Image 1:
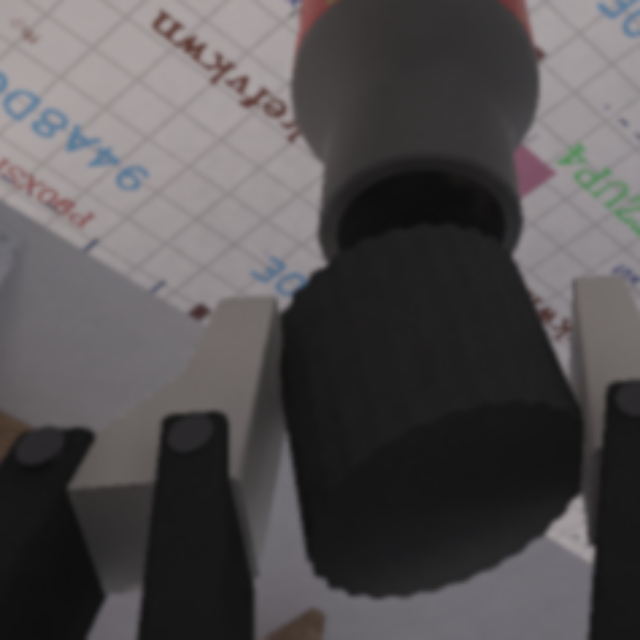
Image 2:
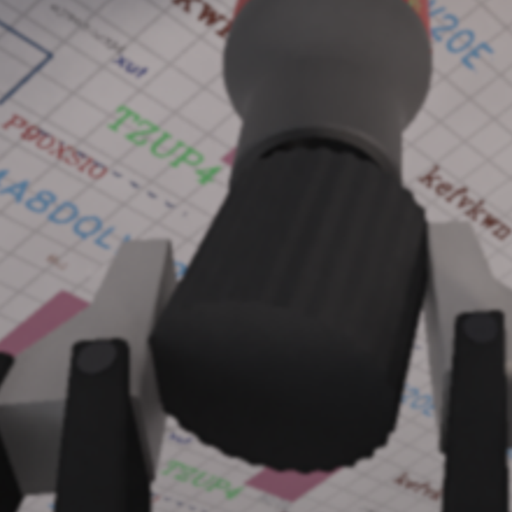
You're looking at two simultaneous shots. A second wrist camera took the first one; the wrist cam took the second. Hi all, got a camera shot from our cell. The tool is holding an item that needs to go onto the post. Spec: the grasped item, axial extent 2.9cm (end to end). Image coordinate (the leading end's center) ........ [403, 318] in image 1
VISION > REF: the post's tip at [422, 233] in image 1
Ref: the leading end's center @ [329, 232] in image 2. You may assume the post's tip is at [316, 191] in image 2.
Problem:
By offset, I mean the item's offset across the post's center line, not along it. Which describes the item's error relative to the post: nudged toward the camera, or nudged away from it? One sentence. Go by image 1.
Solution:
It's nudged away from the camera.
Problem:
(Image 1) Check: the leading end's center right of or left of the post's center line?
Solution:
Left
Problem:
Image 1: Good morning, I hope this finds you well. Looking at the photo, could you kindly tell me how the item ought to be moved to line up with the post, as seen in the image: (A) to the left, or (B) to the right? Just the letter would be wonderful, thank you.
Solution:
B
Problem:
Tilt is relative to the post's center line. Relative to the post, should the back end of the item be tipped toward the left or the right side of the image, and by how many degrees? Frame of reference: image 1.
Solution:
Toward the left side, 12 degrees
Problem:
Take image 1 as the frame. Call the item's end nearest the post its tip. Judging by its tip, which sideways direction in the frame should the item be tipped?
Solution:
Right
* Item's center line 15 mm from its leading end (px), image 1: [429, 405]
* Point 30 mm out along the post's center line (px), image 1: [427, 402]
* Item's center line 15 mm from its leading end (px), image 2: [301, 306]
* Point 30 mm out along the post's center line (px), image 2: [301, 336]
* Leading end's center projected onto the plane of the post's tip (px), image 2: [333, 176]
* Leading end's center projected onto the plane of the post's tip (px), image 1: [403, 252]
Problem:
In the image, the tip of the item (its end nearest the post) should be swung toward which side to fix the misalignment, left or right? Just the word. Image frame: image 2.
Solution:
left
